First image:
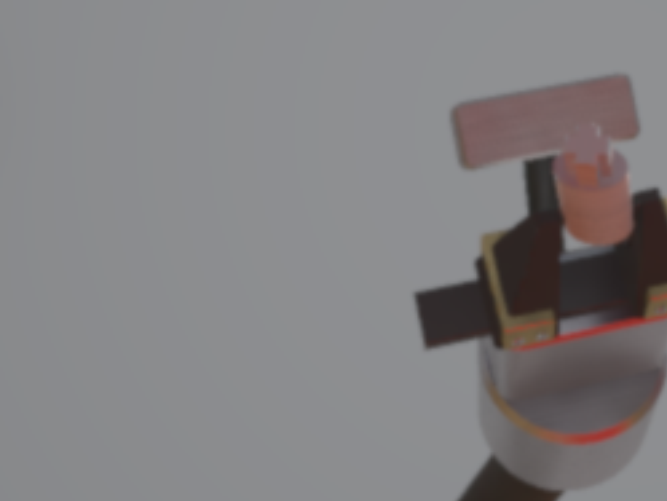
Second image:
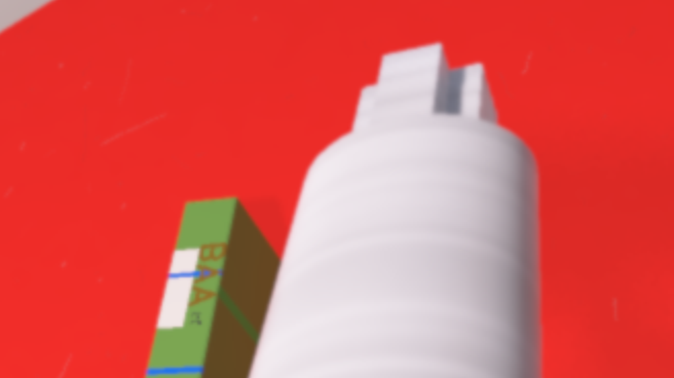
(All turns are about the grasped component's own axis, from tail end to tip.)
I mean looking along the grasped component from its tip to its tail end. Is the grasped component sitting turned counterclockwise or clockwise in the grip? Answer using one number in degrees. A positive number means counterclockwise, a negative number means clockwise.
-18
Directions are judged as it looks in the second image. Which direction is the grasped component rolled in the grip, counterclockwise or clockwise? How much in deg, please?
18 deg counterclockwise
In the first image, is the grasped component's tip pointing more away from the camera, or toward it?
toward
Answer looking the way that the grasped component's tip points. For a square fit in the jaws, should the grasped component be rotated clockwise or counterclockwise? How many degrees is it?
18 deg clockwise
